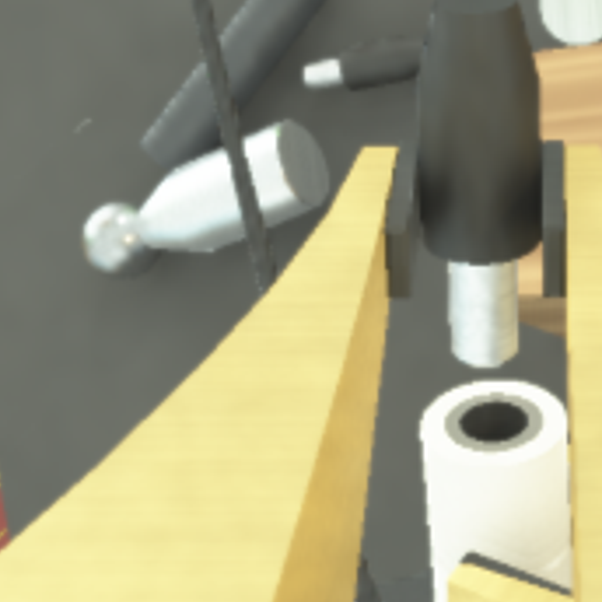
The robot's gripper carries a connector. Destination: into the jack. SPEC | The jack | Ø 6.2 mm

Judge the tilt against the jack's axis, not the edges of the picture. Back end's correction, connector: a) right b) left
b

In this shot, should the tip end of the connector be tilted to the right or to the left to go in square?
It should be tilted to the right.

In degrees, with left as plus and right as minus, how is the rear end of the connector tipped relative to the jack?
-1.8°

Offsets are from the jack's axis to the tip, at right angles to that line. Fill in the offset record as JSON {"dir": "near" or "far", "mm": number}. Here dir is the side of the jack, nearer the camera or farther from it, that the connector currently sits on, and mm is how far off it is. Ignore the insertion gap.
{"dir": "near", "mm": 7.0}

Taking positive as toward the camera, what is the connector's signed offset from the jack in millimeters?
+7.0 mm
